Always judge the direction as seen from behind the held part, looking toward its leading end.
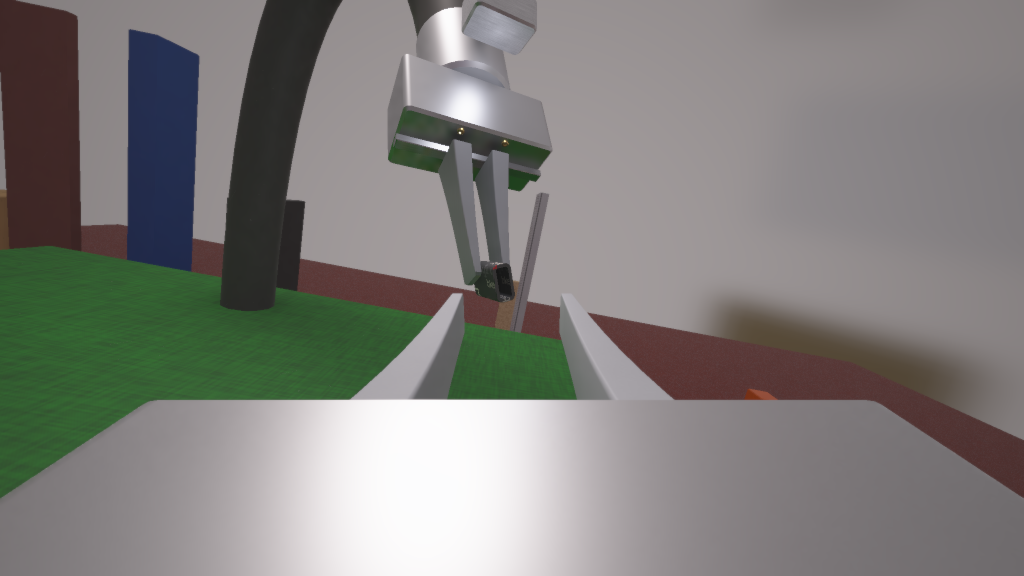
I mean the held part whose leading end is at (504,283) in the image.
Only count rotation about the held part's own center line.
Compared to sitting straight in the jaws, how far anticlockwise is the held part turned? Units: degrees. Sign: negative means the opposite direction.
-17
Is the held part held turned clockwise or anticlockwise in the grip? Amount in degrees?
clockwise, 17°
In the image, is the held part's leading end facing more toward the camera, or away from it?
toward
